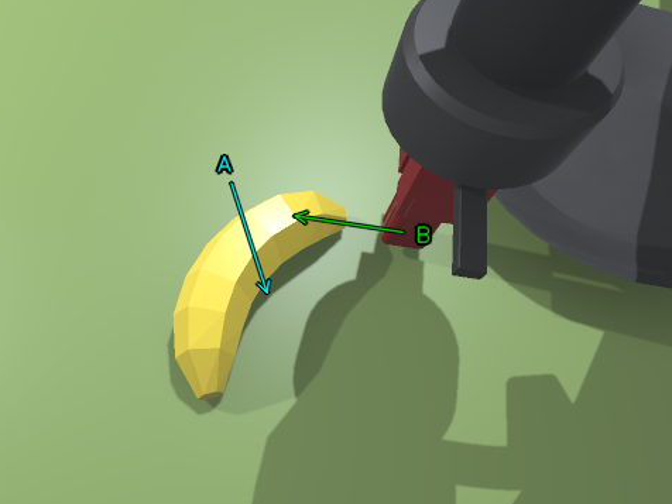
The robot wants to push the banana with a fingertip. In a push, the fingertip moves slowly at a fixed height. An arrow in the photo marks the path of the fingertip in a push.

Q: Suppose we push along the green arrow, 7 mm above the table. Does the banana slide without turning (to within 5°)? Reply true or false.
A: false
